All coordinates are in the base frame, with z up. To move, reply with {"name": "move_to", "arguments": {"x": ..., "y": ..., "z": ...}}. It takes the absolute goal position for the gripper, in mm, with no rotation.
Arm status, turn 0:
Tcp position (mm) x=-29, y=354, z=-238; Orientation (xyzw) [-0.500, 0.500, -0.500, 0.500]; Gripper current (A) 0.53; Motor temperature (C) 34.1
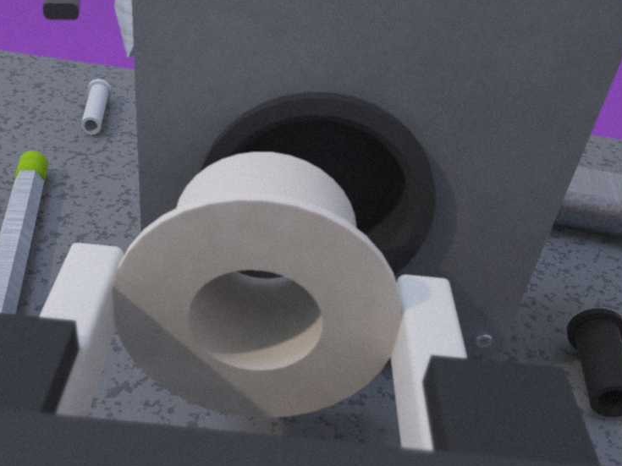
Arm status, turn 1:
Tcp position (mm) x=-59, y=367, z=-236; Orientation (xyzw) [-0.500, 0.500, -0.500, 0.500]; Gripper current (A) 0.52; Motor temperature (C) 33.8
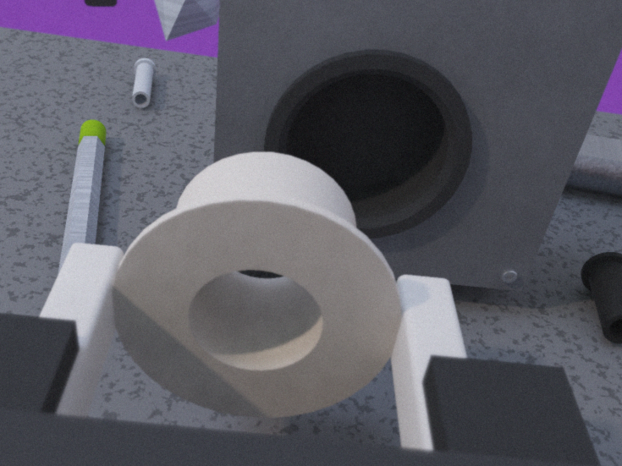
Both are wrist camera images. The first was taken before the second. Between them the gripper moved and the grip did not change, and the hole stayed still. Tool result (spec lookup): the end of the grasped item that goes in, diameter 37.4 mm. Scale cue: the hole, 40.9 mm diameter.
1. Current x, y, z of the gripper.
x=-59, y=367, z=-236
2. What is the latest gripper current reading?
0.52 A
